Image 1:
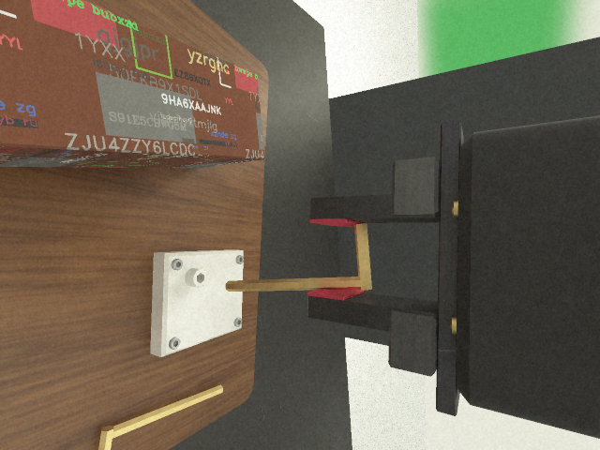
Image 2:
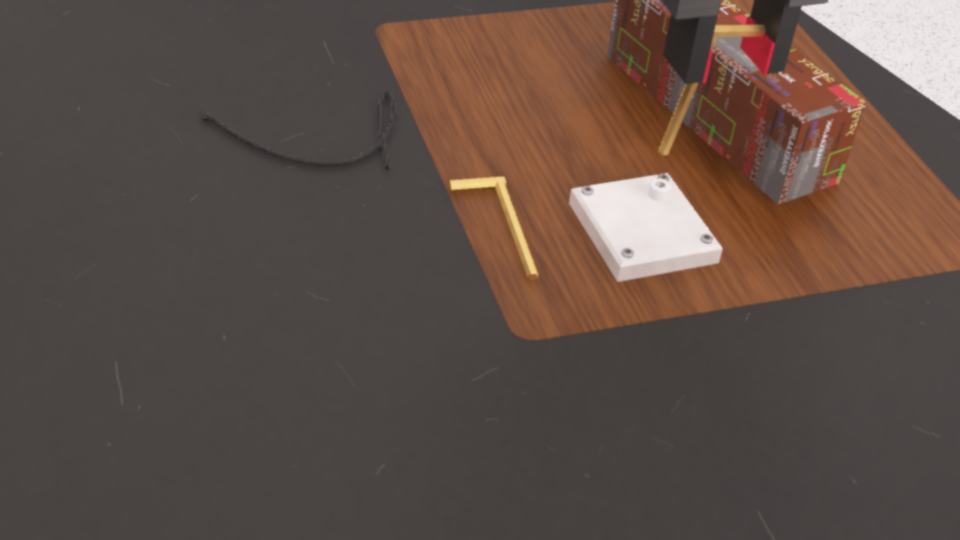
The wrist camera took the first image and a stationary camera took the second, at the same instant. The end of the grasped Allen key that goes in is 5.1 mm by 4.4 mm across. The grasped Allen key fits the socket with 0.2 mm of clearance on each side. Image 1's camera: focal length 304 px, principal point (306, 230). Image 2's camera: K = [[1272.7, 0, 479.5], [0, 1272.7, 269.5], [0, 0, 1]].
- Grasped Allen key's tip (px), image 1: (228, 286)
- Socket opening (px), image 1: (200, 278)
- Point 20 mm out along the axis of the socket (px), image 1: (229, 281)
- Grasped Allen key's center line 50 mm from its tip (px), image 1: (326, 283)
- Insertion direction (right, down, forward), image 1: [-0.87, -0.01, 0.50]
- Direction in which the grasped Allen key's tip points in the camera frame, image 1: [-0.92, 0.09, 0.39]
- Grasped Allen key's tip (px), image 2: (663, 152)
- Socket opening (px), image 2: (660, 184)
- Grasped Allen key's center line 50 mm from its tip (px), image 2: (700, 62)
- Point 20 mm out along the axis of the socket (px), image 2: (667, 148)
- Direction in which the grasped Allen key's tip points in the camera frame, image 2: [-0.21, 0.68, 0.70]
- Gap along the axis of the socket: 18.8 mm
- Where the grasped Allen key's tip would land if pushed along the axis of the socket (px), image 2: (656, 185)
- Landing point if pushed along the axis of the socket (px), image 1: (200, 282)

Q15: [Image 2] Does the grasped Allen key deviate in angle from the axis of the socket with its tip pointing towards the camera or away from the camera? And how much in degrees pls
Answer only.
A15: Away, 2°

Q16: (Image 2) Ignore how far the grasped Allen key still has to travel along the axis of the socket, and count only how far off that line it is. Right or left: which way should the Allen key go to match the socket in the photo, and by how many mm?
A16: Right, 1.7 mm

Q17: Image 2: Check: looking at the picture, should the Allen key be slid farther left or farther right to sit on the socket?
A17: Farther right

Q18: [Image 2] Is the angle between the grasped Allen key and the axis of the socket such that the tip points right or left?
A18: Left

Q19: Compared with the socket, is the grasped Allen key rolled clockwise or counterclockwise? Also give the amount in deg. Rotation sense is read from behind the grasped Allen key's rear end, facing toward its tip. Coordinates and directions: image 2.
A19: Can't tell exactly from this view: somewhere between 7° clockwise and 23° counterclockwise. I'd look again from closer, or from another side.

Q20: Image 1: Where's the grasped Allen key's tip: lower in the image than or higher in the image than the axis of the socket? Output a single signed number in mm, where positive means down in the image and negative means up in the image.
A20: 2.1

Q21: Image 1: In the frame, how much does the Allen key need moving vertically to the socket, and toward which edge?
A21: 2.1 mm, toward the top edge

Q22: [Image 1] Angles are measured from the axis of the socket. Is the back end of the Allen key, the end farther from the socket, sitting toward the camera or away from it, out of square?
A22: Away from it

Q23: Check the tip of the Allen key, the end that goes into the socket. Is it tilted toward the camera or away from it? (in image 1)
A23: Toward the camera
